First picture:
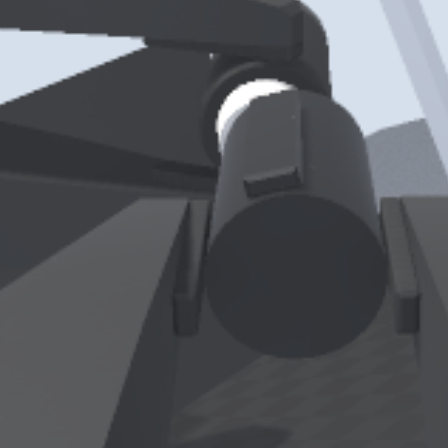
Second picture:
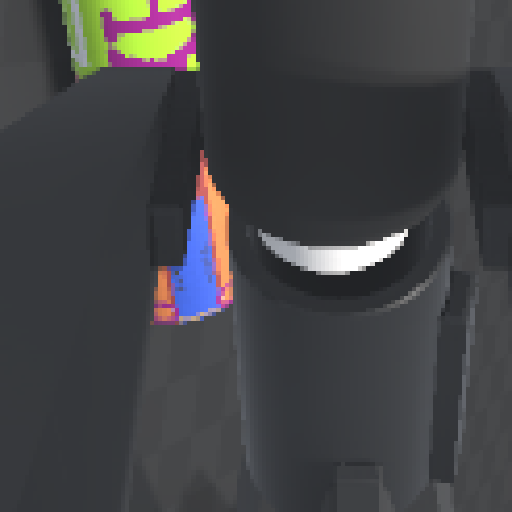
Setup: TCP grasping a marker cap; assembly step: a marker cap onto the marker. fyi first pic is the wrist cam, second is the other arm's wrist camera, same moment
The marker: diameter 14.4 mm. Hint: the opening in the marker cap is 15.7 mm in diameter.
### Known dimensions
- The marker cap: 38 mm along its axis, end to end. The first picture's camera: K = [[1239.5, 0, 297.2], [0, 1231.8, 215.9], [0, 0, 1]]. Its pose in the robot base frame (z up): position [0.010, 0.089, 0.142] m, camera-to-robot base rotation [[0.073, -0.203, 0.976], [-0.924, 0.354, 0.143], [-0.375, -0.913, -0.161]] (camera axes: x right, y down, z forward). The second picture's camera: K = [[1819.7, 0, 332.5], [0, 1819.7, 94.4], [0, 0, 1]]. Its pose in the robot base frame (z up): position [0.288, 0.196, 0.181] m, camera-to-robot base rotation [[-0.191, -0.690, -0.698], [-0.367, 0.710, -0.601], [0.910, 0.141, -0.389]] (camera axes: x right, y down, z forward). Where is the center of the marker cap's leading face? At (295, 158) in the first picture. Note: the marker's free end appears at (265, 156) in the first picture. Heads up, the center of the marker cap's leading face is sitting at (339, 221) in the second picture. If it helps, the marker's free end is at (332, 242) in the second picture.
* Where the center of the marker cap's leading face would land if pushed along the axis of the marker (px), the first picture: (295, 151)
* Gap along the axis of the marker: 3 mm
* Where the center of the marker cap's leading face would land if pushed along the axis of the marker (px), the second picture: (339, 202)
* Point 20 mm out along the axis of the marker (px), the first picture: (262, 212)
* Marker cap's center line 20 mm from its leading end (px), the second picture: (340, 349)
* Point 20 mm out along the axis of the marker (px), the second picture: (332, 371)
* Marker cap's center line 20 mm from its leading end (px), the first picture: (295, 215)
